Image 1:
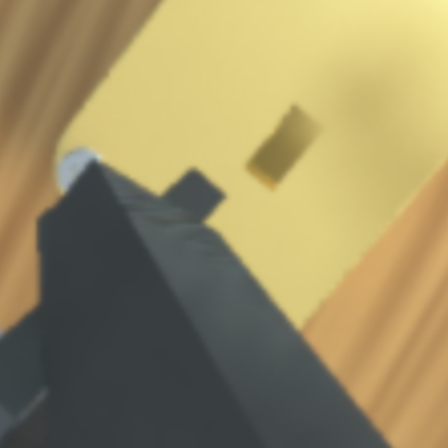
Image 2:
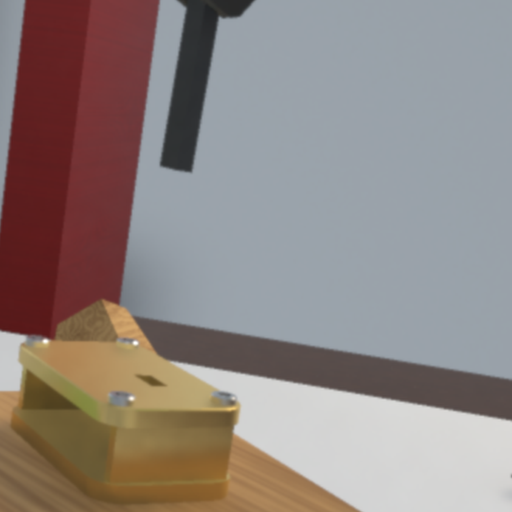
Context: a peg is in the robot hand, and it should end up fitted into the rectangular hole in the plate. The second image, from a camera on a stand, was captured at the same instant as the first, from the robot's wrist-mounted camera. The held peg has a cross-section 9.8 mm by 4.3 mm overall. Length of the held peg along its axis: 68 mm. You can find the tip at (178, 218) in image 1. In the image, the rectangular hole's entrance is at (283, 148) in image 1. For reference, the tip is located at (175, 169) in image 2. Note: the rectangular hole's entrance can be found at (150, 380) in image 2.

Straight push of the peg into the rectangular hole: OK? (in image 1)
Not yet. Roll the peg 2° anticlockwise, as seen from its rear end. Move the peg 1 mm toward the bottom of the picture. Then guide it straight in.
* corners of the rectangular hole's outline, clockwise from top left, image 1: (294, 103), (324, 128), (272, 192), (242, 167)
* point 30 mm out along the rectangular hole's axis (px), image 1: (231, 188)
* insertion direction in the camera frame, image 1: [0.35, -0.25, 0.90]
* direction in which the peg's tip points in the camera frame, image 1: [0.33, -0.27, 0.91]
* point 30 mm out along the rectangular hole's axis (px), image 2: (166, 266)
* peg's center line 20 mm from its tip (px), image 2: (189, 89)
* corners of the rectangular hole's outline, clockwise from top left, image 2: (133, 375), (150, 375), (168, 386), (151, 386)
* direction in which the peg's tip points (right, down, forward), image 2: [-0.16, 0.97, 0.17]
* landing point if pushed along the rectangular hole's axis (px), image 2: (146, 379)
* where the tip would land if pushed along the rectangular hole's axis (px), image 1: (283, 137)
